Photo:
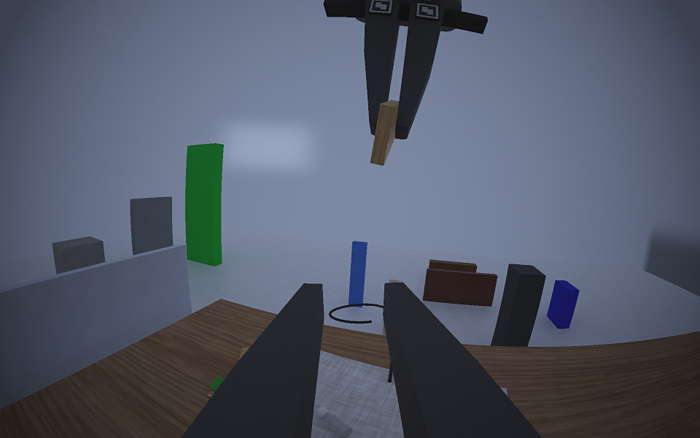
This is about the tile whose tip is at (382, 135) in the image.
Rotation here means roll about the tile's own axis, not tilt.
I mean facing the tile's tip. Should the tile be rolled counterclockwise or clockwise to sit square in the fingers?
counterclockwise
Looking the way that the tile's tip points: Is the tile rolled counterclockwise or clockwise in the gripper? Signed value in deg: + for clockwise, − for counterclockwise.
-4
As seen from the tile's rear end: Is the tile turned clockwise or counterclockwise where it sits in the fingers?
counterclockwise
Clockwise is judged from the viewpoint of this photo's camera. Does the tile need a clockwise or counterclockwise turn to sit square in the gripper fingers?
counterclockwise
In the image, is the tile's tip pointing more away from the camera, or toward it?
toward
